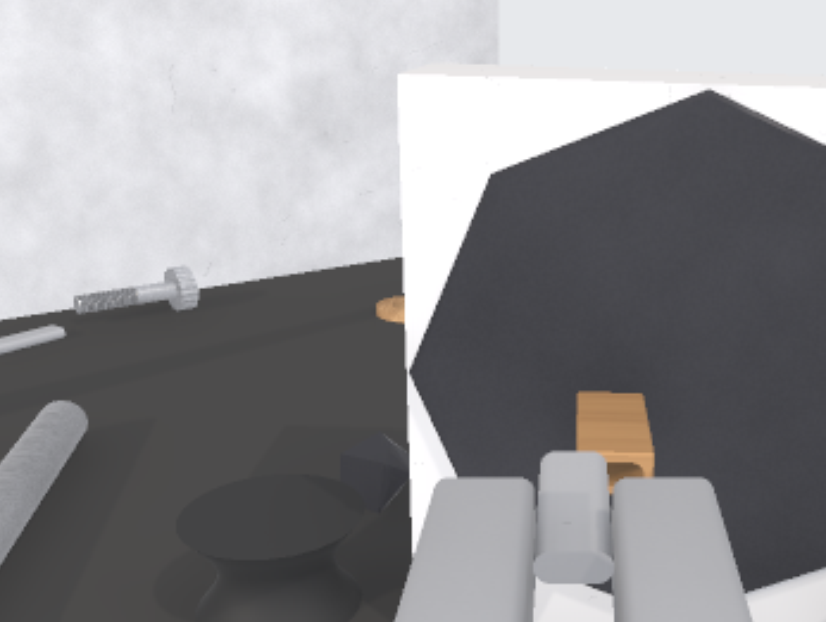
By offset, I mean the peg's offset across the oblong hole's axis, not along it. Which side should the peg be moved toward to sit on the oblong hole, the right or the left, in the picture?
right
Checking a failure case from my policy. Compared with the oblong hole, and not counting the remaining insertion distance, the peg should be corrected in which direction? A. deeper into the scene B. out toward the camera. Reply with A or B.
A
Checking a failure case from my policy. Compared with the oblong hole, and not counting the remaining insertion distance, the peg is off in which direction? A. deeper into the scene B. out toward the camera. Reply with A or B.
B
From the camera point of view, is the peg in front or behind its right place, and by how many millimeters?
In front, 13 mm
